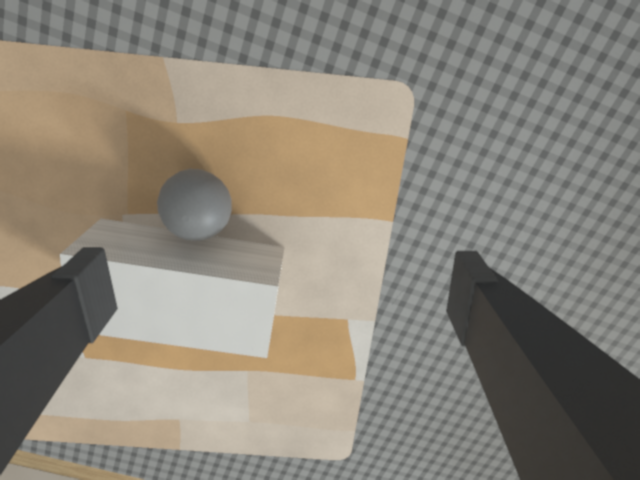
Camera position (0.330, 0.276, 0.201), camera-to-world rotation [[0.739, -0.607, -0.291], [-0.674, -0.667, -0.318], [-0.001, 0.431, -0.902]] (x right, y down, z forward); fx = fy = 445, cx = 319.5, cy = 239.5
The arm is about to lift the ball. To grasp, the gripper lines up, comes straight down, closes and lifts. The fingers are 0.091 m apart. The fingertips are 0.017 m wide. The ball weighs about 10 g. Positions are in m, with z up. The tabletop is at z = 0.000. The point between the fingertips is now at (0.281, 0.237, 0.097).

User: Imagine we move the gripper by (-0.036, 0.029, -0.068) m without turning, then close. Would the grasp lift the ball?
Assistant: No.

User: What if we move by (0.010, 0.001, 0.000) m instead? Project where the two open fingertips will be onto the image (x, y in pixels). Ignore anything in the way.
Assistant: (132, 255) and (478, 258)

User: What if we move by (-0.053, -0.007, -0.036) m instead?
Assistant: (84, 323) and (323, 325)
